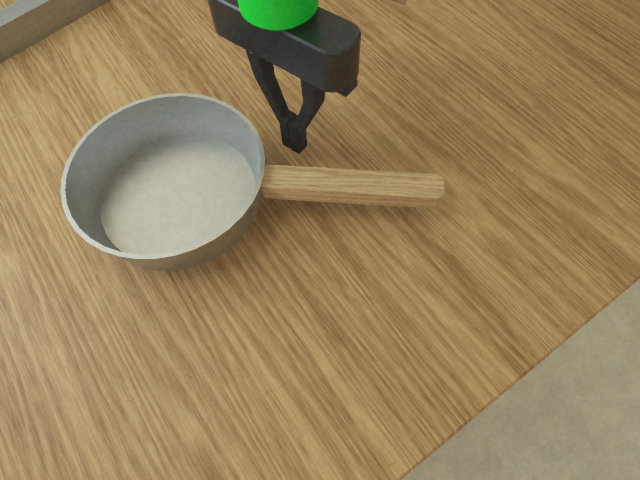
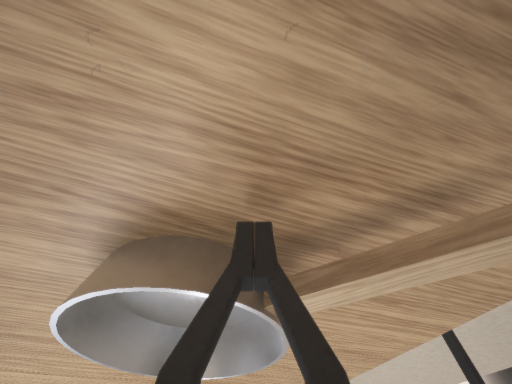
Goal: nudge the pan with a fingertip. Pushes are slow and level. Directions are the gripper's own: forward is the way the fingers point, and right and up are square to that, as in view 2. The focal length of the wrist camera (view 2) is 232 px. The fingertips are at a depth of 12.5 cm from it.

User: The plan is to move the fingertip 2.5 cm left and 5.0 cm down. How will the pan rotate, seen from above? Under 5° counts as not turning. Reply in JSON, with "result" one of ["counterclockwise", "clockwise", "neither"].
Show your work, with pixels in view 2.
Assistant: The push goes from (254, 228) to (216, 280).
In view 2, it goes mostly down.
The center of mass is at (196, 304).
The push's line passes through the center of mass.
Pushing down, through the center of mass, slides it with almost no turn.
Answer: {"result": "neither"}
